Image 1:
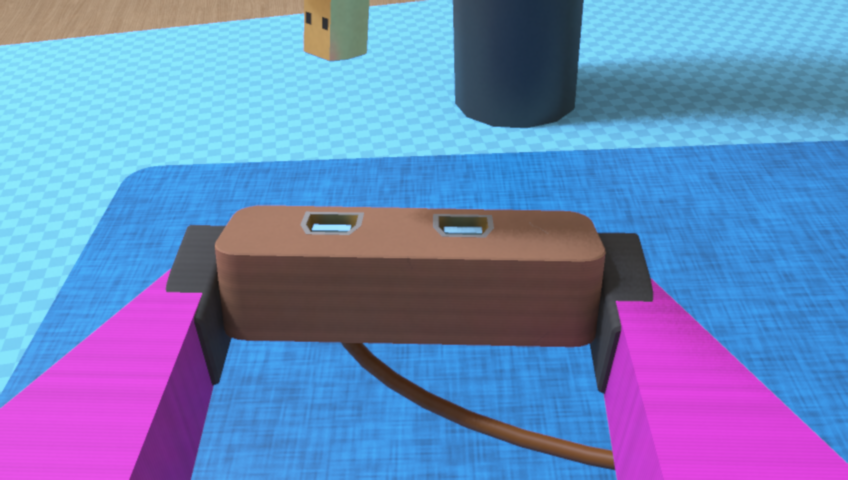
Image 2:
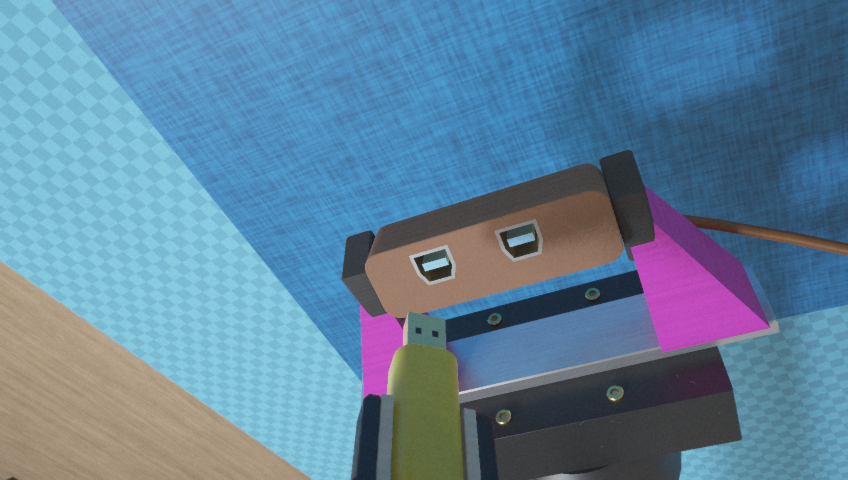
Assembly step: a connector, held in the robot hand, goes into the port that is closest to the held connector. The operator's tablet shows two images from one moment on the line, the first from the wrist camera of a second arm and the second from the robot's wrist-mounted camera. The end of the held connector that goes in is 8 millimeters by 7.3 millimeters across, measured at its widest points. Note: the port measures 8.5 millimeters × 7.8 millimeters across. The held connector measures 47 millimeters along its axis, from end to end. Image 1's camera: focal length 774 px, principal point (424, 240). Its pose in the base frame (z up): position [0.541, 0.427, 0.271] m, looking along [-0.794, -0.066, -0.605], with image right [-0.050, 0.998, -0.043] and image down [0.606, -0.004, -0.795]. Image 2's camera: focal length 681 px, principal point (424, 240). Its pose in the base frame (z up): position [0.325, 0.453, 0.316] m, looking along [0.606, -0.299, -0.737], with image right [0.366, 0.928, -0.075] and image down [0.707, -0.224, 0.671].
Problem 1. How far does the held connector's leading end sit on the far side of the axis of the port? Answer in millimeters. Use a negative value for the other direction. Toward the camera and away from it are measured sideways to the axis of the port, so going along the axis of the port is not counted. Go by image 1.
1.8
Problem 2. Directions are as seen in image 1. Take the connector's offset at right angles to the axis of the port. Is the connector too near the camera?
No
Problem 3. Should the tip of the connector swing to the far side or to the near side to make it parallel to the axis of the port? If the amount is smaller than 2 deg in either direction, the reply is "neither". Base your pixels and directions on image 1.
Near side
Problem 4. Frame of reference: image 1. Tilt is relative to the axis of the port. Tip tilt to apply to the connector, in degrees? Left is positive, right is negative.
-3.4°
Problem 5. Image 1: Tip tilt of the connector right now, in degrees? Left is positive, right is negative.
+3.4°
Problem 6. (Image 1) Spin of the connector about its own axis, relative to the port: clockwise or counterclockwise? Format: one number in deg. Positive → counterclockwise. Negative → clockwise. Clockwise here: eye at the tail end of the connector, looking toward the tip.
-36.7
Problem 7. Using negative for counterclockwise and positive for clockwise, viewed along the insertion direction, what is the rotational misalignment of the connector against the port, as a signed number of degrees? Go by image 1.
+36.7°
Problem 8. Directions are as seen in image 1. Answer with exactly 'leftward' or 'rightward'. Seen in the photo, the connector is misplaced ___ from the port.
rightward
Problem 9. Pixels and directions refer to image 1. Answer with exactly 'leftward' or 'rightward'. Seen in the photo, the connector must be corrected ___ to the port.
leftward
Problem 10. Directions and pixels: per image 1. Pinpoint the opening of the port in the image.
(331, 223)
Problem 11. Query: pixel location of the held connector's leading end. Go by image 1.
(332, 52)
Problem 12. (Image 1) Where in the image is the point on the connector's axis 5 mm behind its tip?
(333, 21)
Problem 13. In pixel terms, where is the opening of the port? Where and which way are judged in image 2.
(434, 266)
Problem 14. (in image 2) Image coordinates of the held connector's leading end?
(422, 326)
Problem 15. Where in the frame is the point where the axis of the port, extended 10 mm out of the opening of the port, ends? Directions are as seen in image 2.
(430, 288)
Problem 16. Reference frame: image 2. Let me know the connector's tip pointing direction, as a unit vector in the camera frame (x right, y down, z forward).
[0.00, -0.56, 0.83]
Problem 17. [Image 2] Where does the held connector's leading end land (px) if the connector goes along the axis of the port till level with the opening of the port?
(436, 258)
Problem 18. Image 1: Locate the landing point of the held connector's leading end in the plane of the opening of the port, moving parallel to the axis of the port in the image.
(339, 218)
